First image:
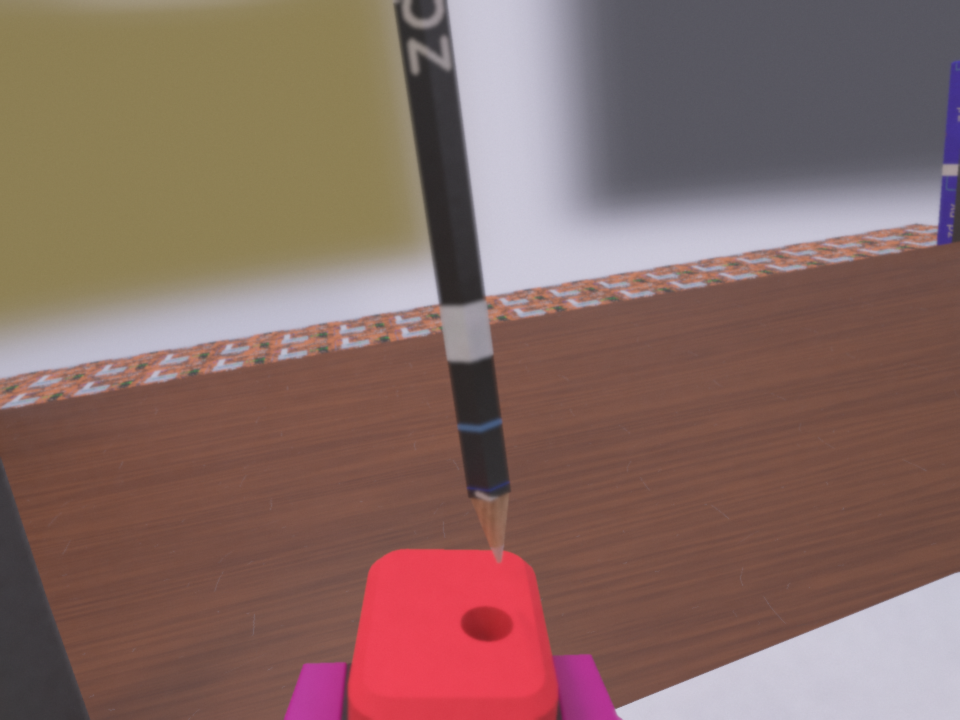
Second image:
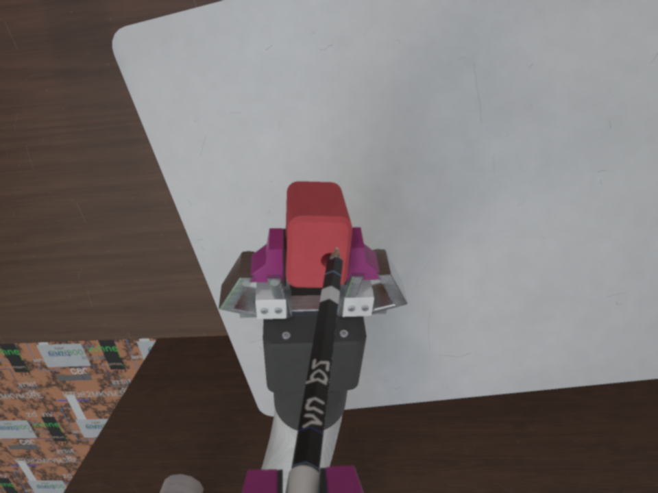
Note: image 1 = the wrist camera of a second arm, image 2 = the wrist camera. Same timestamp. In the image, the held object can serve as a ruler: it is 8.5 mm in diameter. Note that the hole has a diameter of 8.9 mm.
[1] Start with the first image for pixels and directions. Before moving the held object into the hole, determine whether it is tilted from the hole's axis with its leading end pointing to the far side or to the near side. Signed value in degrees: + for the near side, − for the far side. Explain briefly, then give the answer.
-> If it were straight, the held object would be seen about 56° from end-on
It's seen about 56° from end-on
Its rear end leans 56 - 56 = 0°
=> 0
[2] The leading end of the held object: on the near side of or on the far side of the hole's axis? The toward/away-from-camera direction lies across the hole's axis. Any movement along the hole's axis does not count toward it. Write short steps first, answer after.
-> The first image: leading end at (499, 561), hole at (486, 623)
The second image: leading end at (337, 247), hole at (329, 260)
Let g be the gap along the axis, d the offset away from the first image's camera, and s the offset to the right in the first image
s ≈ 1.5 mm
In the first image it looks 10.5 mm out along the axis: 0.78 g + 0.62 d = 10.5
In the second image it looks -5.3 mm out along the axis: 0.53 g - 0.8 d + 0.27 s = -5.3
Solving: g = 5.1 mm, d = 10.5 mm
=> far side
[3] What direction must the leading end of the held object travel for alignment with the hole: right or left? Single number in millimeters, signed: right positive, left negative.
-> -1.5
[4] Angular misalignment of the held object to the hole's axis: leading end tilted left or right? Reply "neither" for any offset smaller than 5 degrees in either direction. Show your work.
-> Leading end at (499, 561)
50 mm back along its center line: (461, 290)
If it were straight, that would be at (516, 288)
The difference has a component of 55.5 px left
At about 6.34 px/mm, that's 55.5 / 6.34 = 8.8 mm
Its rear end leans asin(8.8 / 50) = 10° that way, so its leading end points right
=> right
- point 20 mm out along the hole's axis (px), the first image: (493, 518)
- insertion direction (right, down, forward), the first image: [-0.05, 0.95, 0.30]
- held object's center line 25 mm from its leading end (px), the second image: (333, 275)
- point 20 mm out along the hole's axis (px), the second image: (333, 282)
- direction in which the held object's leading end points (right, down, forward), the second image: [0.08, -0.48, 0.87]
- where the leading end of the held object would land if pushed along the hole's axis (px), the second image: (336, 242)
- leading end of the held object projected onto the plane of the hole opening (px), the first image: (497, 585)
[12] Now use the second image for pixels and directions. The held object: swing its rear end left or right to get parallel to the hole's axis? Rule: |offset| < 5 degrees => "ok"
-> right
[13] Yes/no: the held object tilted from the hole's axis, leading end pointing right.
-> yes
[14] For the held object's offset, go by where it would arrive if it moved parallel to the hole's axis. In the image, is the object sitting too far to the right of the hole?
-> Yes
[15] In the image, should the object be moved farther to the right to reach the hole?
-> No
